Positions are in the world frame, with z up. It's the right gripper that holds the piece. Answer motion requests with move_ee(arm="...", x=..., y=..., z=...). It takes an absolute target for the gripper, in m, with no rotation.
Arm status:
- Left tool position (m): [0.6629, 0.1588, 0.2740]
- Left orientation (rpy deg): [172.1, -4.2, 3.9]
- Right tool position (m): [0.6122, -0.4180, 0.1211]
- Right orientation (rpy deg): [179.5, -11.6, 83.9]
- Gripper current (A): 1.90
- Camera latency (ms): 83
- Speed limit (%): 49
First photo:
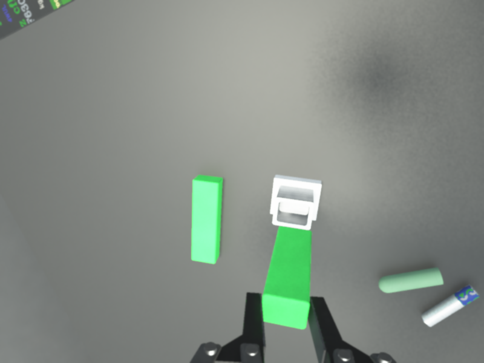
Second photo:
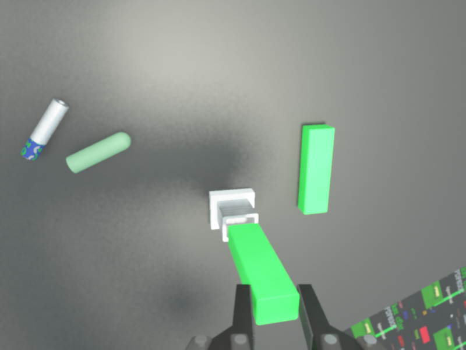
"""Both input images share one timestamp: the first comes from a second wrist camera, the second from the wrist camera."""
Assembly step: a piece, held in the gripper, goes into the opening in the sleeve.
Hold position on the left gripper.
move_ee(arm="left", x=0.6629, y=0.1588, z=0.2740)
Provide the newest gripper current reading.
1.90 A
